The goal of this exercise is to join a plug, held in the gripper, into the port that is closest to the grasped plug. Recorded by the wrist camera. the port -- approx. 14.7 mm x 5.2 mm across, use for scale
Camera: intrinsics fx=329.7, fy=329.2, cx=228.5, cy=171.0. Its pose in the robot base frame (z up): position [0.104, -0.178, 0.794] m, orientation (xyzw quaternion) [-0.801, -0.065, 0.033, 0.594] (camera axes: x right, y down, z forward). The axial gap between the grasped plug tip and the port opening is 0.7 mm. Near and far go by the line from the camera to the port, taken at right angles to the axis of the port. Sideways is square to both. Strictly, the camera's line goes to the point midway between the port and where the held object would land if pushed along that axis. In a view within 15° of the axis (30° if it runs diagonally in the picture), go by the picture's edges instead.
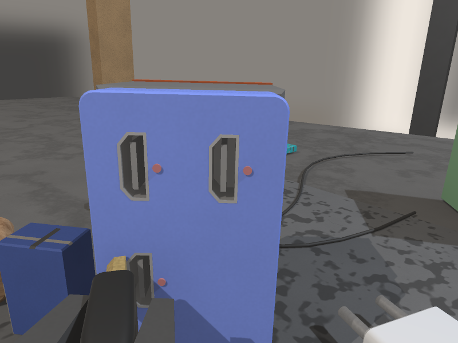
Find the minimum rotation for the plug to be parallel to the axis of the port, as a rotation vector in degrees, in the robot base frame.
[0, 0, -16]
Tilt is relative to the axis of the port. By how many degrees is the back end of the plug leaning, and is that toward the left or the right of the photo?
14°, toward the right.
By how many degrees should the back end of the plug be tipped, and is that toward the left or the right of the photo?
14°, toward the left.
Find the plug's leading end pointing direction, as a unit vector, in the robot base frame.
[-0.40, 0.92, 0.00]
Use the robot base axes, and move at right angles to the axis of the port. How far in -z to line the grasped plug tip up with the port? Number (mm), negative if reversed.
0.4
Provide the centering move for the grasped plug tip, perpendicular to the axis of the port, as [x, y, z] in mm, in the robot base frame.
[5.3, 0.7, -0.4]
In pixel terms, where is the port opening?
(140, 280)
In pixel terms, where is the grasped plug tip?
(118, 280)
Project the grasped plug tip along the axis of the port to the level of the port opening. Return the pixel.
(119, 279)
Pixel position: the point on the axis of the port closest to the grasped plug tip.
(139, 282)
